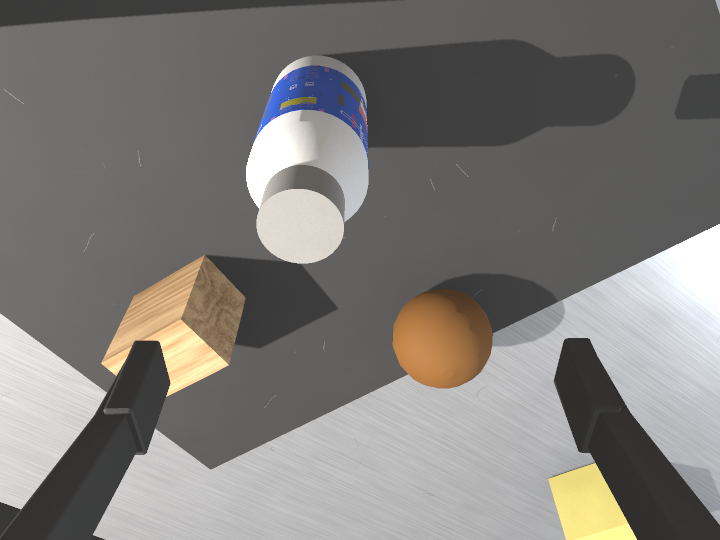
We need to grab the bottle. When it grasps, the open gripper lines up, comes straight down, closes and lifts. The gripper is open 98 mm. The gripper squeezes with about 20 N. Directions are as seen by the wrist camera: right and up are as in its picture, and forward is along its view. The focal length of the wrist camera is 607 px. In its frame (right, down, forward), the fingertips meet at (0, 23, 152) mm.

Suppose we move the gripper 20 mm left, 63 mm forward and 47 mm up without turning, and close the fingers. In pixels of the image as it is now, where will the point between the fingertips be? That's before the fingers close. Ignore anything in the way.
(303, 202)

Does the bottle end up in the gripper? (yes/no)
yes
